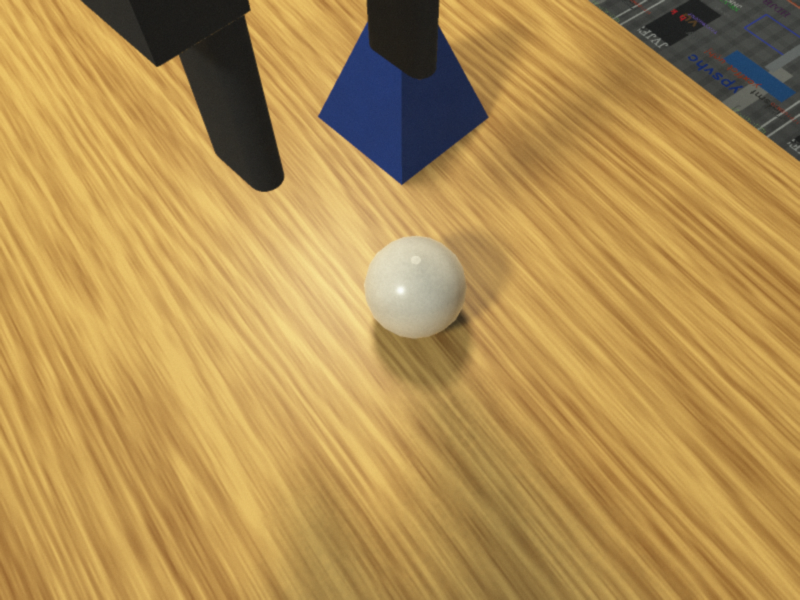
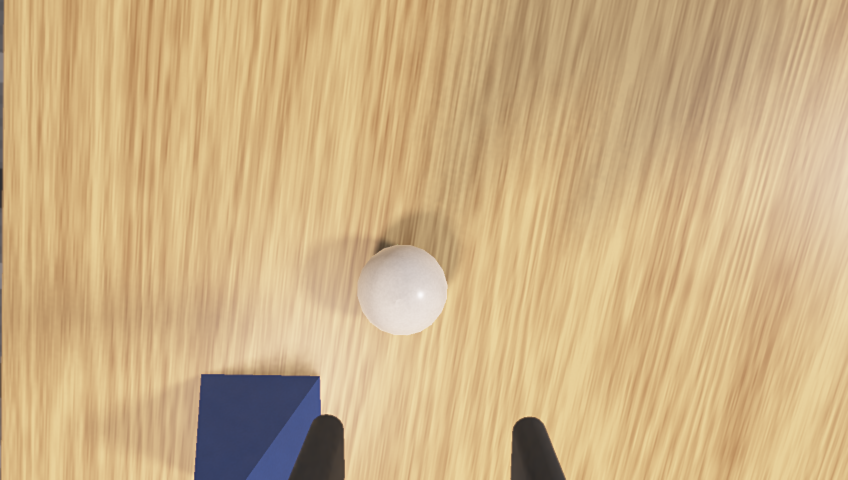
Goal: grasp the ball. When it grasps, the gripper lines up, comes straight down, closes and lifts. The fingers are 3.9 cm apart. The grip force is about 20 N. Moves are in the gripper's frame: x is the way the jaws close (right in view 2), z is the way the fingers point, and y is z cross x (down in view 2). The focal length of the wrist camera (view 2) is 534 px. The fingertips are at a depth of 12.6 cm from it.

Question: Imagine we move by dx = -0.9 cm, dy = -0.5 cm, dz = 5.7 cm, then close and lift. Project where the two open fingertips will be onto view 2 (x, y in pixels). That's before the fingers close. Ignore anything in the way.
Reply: [344, 339] and [459, 340]

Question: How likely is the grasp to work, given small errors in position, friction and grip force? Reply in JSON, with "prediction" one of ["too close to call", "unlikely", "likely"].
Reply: {"prediction": "unlikely"}
